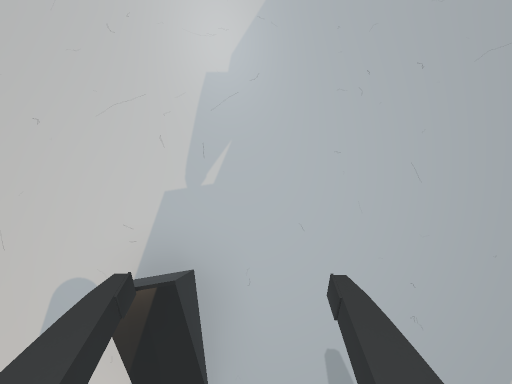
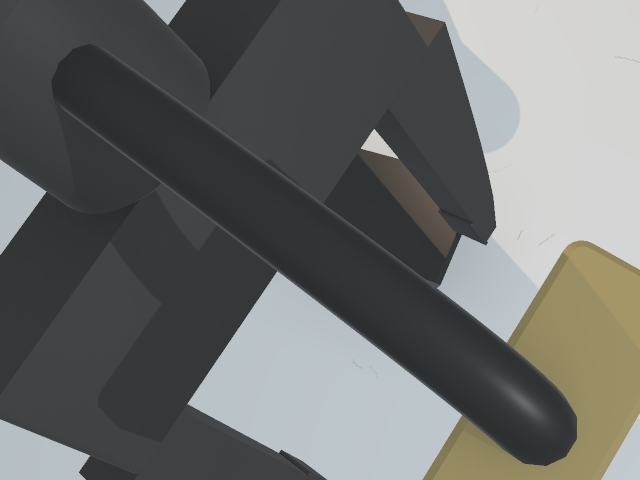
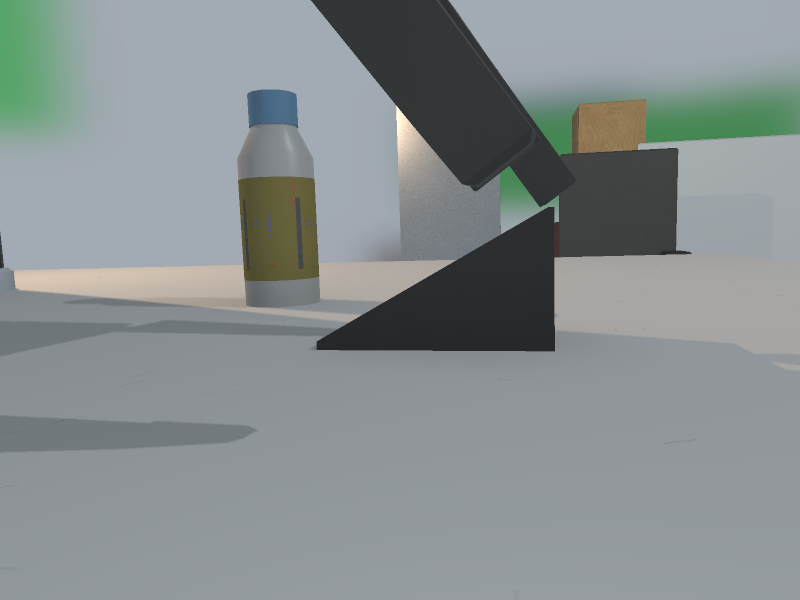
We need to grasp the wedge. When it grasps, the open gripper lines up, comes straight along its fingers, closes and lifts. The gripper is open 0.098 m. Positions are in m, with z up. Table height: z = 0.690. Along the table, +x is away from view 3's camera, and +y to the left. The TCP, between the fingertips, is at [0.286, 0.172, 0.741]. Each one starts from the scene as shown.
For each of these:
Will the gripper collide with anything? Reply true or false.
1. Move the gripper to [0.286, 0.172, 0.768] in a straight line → false
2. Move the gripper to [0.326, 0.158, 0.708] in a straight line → true
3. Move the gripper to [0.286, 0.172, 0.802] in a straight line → false
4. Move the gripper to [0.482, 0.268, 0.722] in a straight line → true
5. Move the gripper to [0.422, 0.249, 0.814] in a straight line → false
